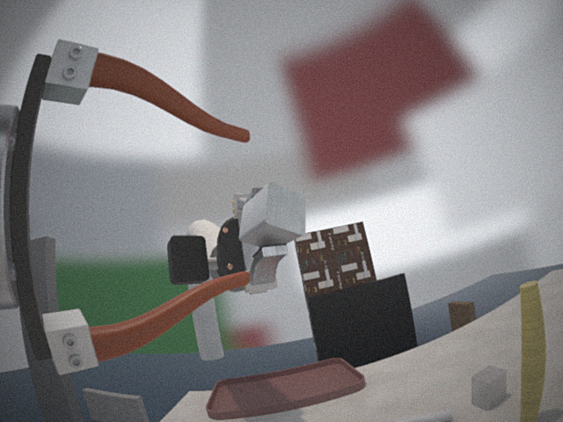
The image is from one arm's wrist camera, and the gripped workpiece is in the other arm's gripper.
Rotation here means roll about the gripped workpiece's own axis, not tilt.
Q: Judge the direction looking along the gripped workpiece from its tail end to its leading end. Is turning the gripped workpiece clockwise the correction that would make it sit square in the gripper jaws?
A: yes
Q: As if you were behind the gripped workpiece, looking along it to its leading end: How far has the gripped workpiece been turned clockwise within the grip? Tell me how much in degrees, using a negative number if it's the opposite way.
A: -17
